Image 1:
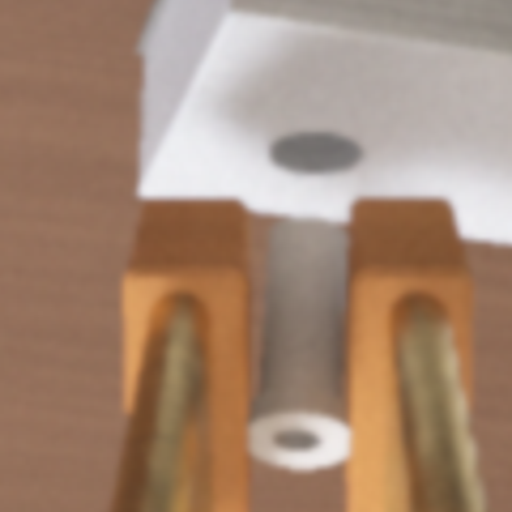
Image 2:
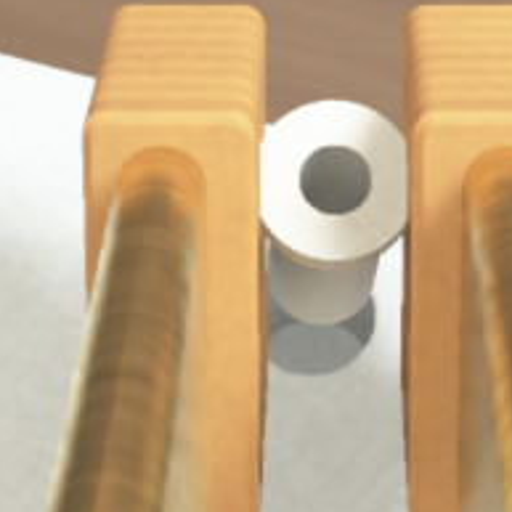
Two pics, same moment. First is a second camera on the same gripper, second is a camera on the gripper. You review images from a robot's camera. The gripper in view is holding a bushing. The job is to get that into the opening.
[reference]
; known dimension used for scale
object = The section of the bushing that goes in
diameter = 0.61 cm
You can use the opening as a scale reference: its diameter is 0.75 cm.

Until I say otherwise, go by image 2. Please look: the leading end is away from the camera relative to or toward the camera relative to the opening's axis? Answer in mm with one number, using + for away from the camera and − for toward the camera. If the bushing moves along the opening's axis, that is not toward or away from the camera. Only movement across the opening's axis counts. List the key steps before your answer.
Image 2: leading end at (321, 271), opening at (312, 313)
Image 1: leading end at (307, 236), opening at (315, 155)
Let g be the gap along the axis, d the offset away from image 2's camera, and s the offset to the right in image 2
s ≈ 0.6 mm
In image 2 it looks 2.3 mm out along the axis: 0.36 g + 0.93 d = 2.3
In image 1 it looks 6.3 mm out along the axis: 0.89 g + 0.46 d = 6.3
Solving: g = 7.3 mm, d = -0.3 mm
So: -0.3
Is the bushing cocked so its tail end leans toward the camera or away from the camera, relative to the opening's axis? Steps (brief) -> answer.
If it were straight, the bushing would be seen about 22° from end-on
It's seen about 15° from end-on
Its tail end leans 22 - 15 = 7° toward the camera, so its leading end points away from the camera
So: toward
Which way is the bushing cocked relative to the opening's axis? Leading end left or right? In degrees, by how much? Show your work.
Leading end at (321, 271)
10 mm back along its center line: (328, 222)
If it were straight, that would be at (320, 198)
The difference has a component of 7.7 px right
At about 19.06 px/mm, that's 7.7 / 19.06 = 0.4 mm
Its tail end leans asin(0.4 / 10) = 2° that way, so its leading end points left
So: 2° left
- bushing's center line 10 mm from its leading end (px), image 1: (302, 349)
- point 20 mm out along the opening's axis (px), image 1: (316, 392)
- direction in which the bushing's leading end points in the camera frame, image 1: [0.04, -0.80, 0.60]
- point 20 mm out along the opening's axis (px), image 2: (309, 171)
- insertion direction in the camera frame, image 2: [0.00, 0.49, 0.87]
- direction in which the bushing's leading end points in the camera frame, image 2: [-0.04, 0.38, 0.92]
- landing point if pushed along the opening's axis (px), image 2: (322, 319)
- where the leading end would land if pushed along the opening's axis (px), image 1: (307, 153)
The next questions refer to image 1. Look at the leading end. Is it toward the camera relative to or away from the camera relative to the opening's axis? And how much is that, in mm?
0.4 mm toward
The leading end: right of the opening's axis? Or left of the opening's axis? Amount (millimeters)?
0.6 mm left
